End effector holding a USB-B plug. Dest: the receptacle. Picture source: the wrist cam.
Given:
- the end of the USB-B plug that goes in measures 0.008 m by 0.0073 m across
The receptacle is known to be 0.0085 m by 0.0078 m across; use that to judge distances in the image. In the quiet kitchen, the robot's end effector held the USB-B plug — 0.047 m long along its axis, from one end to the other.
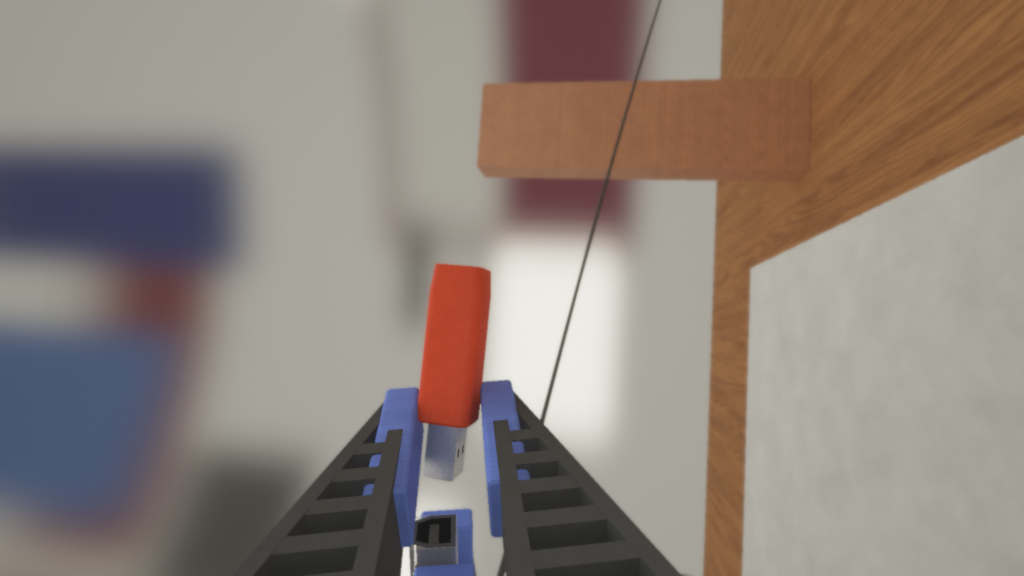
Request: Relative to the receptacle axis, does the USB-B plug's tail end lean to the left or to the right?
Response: right

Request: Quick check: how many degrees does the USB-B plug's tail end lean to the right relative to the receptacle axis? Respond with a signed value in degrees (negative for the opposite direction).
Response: +8

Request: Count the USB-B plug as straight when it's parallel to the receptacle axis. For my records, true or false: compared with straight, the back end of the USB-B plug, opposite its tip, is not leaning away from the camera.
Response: False

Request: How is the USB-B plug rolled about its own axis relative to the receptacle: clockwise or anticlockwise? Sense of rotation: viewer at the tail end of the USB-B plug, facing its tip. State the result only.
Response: clockwise

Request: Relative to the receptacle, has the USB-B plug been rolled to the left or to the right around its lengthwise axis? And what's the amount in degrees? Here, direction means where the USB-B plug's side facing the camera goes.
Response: left, 17 degrees

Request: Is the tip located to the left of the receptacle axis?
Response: no

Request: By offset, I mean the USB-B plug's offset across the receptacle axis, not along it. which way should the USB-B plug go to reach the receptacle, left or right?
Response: left
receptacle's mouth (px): (433, 531)
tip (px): (442, 474)
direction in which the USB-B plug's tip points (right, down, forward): [-0.10, 0.99, -0.06]
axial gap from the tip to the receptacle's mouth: 14.6 mm
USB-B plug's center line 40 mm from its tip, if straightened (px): (437, 303)
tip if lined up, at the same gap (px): (432, 475)
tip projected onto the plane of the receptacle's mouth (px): (444, 530)
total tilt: 18 degrees
